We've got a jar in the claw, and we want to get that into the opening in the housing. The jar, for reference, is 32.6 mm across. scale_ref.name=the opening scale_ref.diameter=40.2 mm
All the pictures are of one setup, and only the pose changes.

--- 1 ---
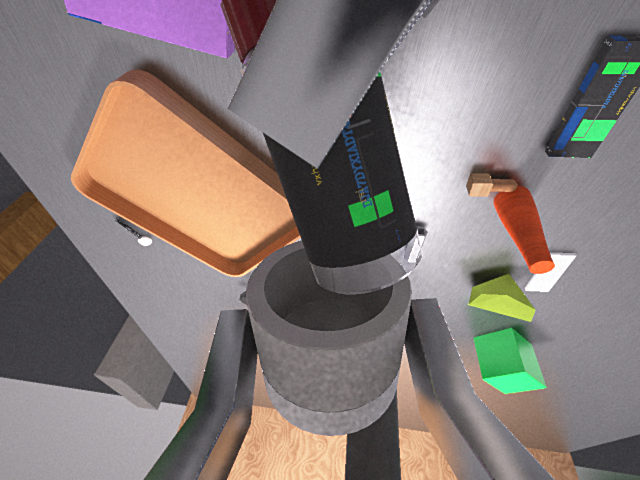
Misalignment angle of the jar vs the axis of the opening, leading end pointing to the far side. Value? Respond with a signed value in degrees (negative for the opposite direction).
-12
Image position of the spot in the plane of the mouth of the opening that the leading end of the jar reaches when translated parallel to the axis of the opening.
x=367, y=280
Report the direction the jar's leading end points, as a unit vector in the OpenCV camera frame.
[0.31, 0.90, 0.31]

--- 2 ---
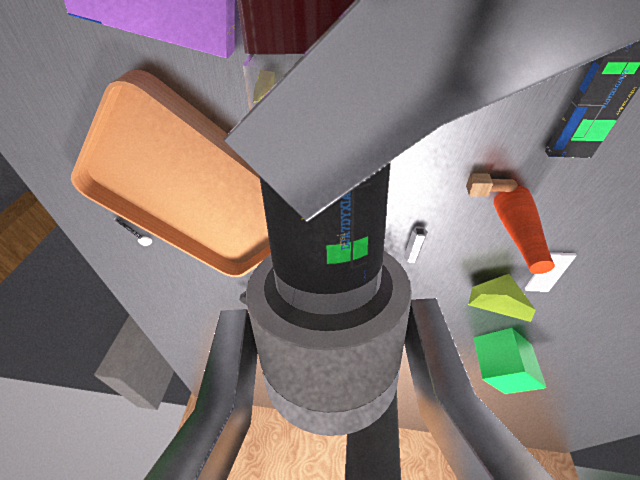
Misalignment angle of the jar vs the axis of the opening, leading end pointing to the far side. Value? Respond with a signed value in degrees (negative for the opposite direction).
0
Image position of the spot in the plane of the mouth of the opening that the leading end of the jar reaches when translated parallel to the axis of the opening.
x=327, y=280
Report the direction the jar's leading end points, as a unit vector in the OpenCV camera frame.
[0.04, 0.84, 0.54]

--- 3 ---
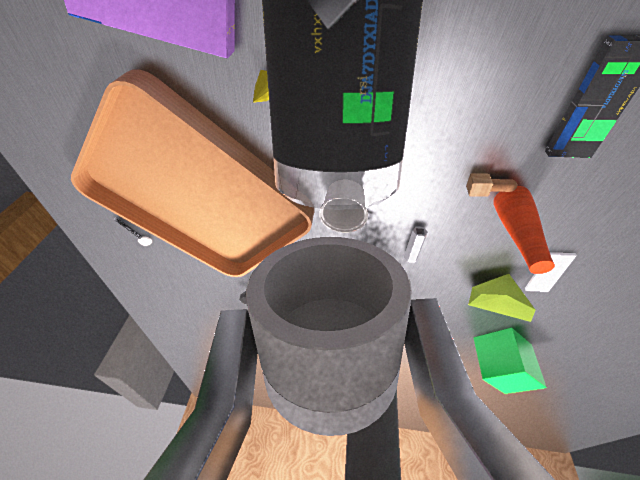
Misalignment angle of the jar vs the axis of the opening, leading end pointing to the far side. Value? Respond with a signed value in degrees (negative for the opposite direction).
-5
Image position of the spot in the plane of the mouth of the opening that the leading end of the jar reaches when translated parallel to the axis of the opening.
x=337, y=275
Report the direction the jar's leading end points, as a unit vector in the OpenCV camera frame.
[0.00, 0.88, 0.47]

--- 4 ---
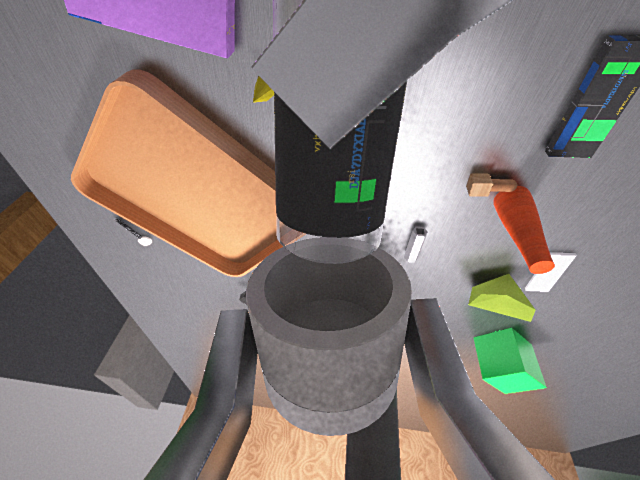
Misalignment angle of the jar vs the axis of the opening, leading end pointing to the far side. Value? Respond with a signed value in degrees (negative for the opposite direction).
-4
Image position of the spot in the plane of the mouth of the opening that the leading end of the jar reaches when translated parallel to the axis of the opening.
x=329, y=265
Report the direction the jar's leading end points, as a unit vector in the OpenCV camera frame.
[-0.05, 0.88, 0.47]

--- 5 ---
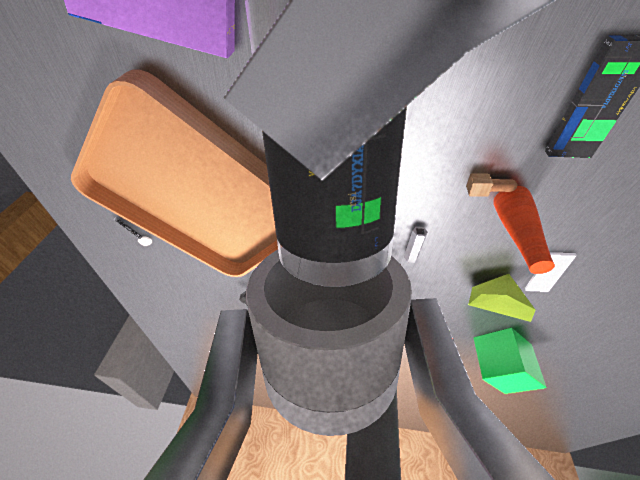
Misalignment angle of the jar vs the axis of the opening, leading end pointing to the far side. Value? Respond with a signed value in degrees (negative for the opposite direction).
0
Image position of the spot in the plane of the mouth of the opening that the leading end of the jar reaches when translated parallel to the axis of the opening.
x=335, y=280
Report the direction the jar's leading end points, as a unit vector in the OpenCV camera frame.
[0.04, 0.84, 0.54]

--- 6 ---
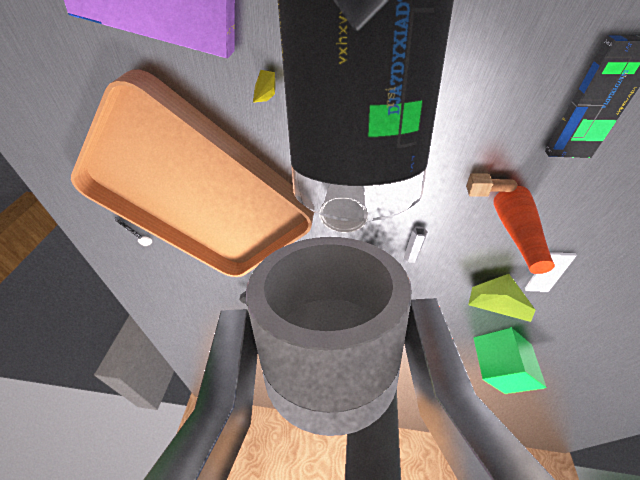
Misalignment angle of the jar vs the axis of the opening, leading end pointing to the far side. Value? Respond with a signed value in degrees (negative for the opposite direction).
0
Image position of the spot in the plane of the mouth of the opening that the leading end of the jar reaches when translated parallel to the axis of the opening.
x=354, y=282
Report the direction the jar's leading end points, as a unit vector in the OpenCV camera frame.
[0.03, 0.84, 0.54]
